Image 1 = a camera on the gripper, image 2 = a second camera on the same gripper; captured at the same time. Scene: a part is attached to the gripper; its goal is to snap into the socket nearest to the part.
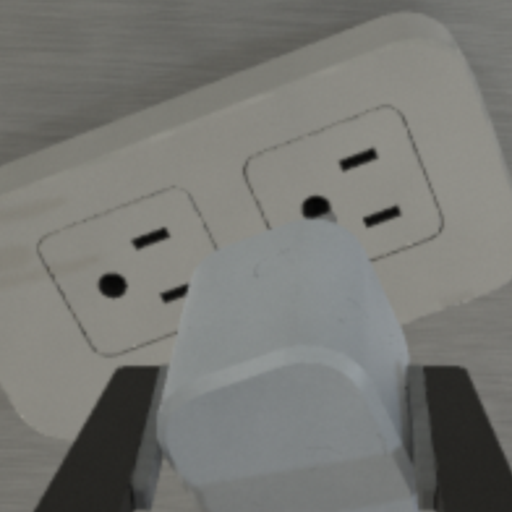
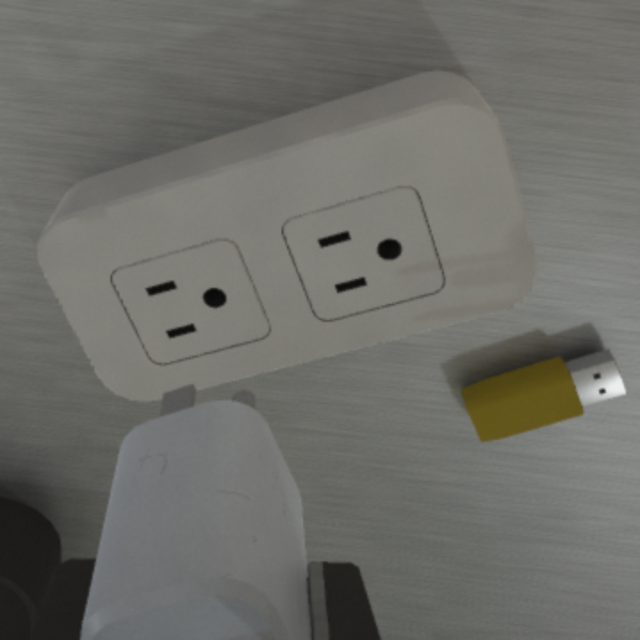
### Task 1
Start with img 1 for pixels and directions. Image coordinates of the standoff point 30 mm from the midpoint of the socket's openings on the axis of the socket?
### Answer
[356, 274]
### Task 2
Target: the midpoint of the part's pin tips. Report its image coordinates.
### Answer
[303, 263]
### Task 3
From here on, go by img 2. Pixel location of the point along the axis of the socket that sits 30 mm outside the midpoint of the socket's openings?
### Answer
[172, 398]
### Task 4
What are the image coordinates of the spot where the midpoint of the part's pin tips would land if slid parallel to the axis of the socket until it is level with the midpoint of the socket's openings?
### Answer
[227, 313]
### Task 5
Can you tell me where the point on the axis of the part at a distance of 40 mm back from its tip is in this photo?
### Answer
[204, 605]
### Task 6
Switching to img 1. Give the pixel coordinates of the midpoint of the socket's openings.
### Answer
[345, 198]
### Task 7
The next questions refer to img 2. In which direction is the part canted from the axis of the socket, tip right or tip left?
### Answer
left
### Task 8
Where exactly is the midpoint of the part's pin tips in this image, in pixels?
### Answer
[216, 406]
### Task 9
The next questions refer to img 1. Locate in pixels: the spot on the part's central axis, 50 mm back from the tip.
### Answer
[291, 473]
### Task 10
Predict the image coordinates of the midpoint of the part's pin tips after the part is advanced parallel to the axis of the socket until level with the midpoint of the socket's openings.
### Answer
[299, 189]
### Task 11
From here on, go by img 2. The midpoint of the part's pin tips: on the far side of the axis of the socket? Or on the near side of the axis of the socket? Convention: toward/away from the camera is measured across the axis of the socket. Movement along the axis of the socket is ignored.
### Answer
far side
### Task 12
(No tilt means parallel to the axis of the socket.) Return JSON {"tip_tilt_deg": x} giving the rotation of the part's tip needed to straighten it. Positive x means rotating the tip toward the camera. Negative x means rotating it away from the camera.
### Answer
{"tip_tilt_deg": 2}
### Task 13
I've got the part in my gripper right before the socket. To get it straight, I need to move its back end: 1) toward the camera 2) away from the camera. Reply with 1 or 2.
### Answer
2
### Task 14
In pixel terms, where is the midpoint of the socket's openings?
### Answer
[191, 304]
